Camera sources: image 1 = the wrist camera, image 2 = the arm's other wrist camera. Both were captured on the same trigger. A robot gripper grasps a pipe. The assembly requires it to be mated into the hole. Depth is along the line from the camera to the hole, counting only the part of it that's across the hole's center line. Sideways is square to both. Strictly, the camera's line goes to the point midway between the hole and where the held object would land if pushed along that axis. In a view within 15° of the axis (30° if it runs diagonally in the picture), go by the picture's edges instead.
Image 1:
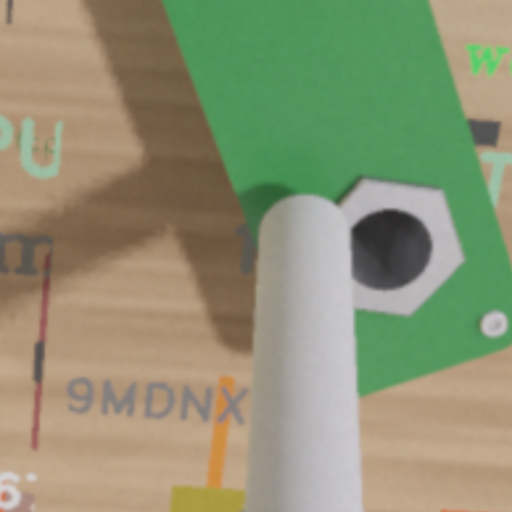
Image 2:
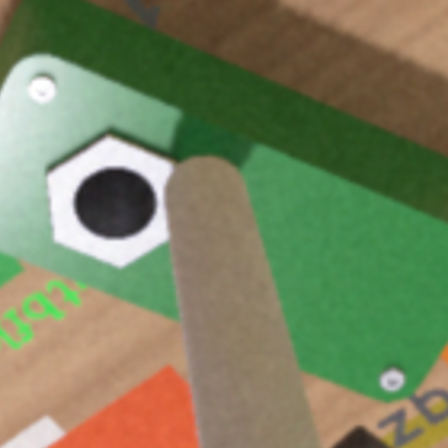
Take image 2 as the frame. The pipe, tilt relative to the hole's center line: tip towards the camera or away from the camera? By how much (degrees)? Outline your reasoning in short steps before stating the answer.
Tip at (204, 195)
50 mm back along its center line: (235, 338)
If it were straight, that would be at (226, 388)
The difference has a component of 47.0 px towards the camera
At about 6.54 px/mm, that's 47.0 / 6.54 = 7.2 mm
Its rear end leans asin(7.2 / 50) = 8° that way, so its tip points away from the camera
Answer: Away, 8°

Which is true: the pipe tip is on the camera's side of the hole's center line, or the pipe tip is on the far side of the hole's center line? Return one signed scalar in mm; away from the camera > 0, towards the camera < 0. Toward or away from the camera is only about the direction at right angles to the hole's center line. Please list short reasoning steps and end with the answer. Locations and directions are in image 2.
Image 2: tip at (204, 195), hole at (115, 203)
Image 1: tip at (304, 234), hole at (387, 250)
Let g be the gap along the axis, d the offset away from image 2's camera, and s the offset to the right in image 2
s ≈ 14.3 mm
In image 2 it looks -1.1 mm out along the axis: 0.5 g + 0.87 d - 0.05 s = -1.1
In image 1 it looks -6.6 mm out along the axis: 0.44 g - 0.4 d - 0.8 s = -6.6
Solving: g = 7.0 mm, d = -4.4 mm
Answer: -4.4

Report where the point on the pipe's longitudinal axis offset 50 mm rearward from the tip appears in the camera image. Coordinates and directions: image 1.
(303, 434)

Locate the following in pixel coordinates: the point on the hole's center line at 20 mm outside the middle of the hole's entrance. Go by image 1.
(410, 308)

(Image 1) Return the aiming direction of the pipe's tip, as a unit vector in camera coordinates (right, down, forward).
[0.10, -0.48, 0.87]

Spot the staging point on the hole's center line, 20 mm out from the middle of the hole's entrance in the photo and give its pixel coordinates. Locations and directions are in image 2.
(115, 269)

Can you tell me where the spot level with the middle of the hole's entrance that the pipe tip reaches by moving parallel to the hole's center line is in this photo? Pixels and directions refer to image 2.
(201, 173)

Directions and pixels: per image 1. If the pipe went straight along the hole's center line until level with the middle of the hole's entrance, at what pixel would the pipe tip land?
(298, 215)
